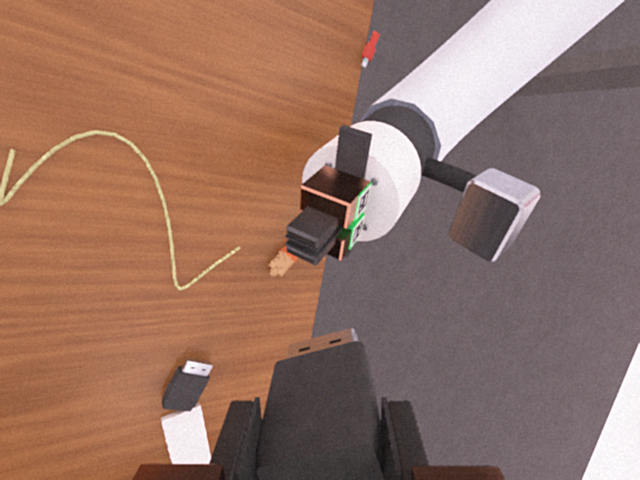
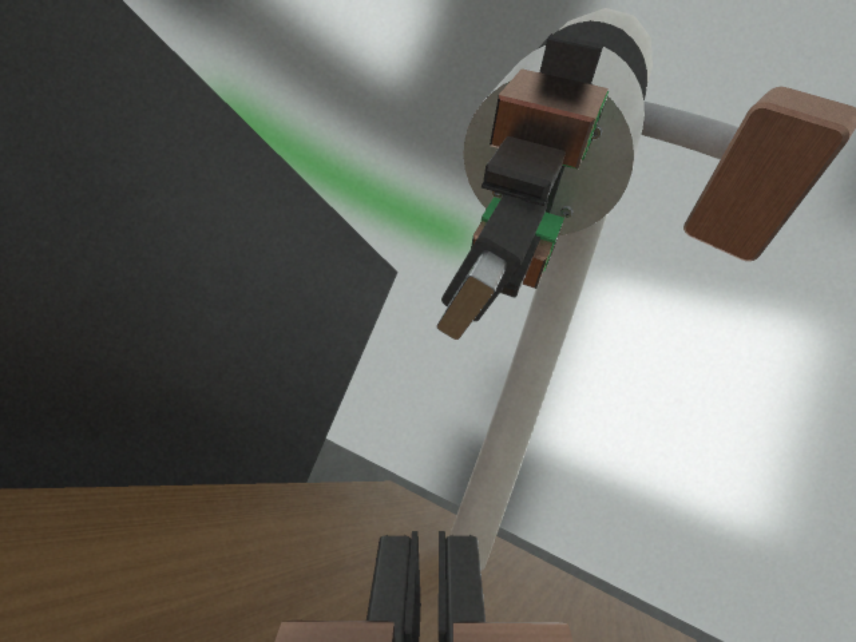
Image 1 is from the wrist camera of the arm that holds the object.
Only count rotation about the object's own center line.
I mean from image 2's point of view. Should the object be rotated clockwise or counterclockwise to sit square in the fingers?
Counterclockwise
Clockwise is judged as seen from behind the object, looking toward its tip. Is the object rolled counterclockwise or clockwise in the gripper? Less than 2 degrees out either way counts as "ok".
Counterclockwise
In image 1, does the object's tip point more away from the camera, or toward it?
Away
